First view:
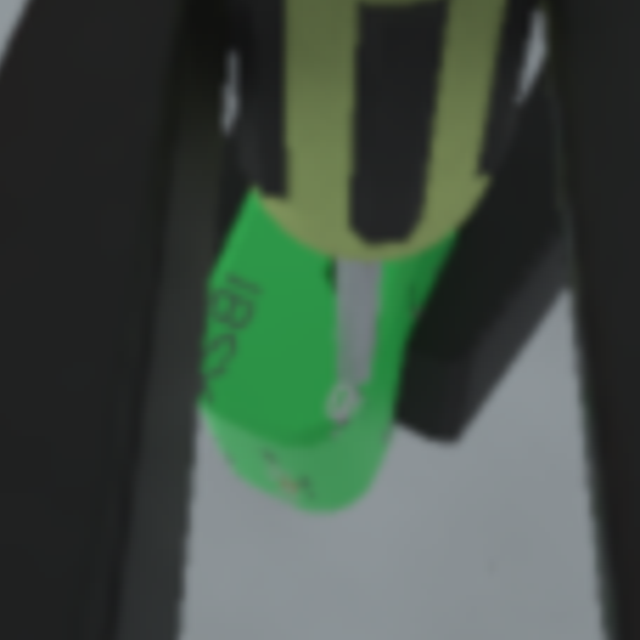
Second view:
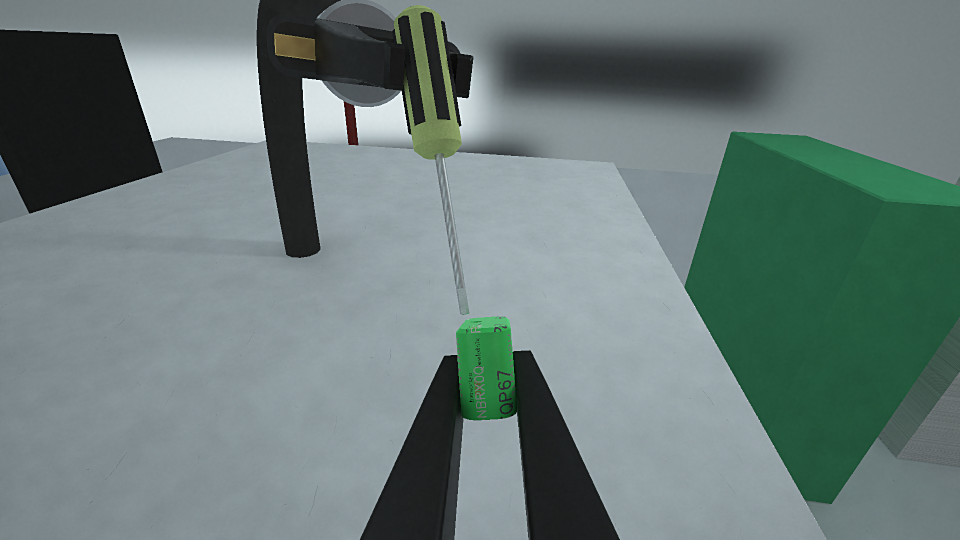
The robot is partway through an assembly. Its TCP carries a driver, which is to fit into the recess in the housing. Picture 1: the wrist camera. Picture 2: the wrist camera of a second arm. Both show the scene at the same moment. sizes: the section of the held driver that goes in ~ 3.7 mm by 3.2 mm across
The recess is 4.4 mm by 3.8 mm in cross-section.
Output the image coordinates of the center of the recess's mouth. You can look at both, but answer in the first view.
(347, 271)
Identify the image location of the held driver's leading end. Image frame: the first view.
(353, 368)
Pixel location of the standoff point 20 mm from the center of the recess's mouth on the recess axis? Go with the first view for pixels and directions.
(329, 202)
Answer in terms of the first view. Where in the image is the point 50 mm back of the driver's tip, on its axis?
(363, 193)
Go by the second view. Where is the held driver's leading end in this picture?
(464, 314)
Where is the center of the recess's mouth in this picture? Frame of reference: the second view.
(475, 321)
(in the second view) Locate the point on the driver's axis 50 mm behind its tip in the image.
(444, 184)
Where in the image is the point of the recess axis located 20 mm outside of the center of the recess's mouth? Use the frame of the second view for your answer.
(472, 266)
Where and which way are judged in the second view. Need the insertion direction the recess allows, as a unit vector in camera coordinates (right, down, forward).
[0.07, 1.00, -0.04]
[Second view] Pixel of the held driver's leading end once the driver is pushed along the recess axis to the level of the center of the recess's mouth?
(465, 320)
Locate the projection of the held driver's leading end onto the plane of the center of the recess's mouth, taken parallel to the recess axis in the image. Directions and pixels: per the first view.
(355, 375)
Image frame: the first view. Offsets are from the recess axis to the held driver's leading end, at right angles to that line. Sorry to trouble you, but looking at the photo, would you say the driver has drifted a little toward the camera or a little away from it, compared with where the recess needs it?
toward
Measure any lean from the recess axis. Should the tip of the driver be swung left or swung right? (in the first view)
It should be swung right.
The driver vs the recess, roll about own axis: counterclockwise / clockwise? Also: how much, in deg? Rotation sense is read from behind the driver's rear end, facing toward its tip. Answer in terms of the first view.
Can't tell exactly from this view: probably between 1° clockwise and 33° counterclockwise. I'd look again from closer, or from another side.
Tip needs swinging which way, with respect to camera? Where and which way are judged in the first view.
Toward the camera.
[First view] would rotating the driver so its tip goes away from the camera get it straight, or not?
no
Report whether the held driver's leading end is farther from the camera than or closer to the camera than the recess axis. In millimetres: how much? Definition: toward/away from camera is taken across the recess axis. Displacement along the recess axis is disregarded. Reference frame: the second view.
farther, 8.5 mm
